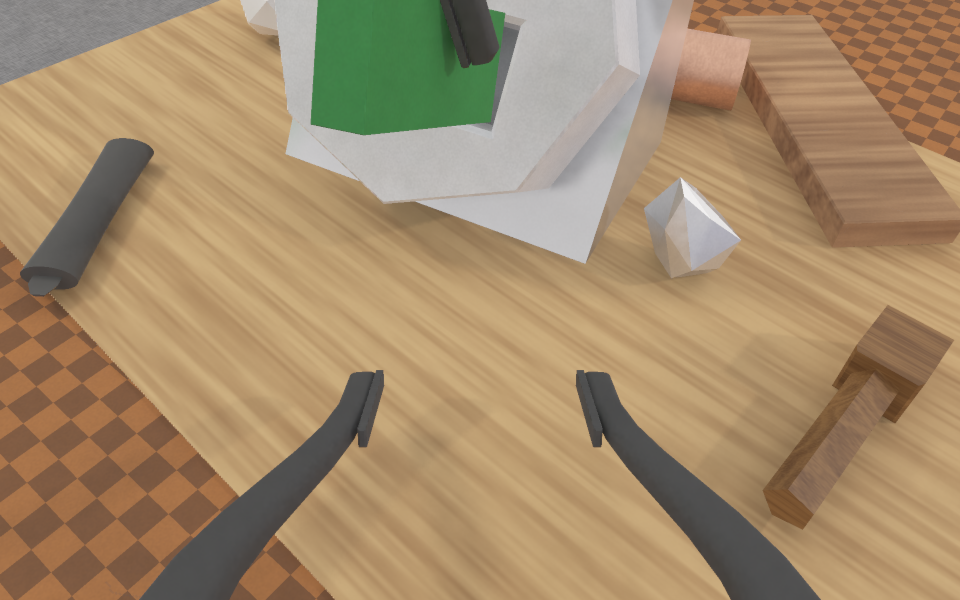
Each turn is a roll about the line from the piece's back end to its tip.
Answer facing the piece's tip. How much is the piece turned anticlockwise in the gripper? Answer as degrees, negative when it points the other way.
+17

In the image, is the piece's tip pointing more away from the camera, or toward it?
Away

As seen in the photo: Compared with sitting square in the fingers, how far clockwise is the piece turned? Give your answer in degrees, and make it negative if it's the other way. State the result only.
+17
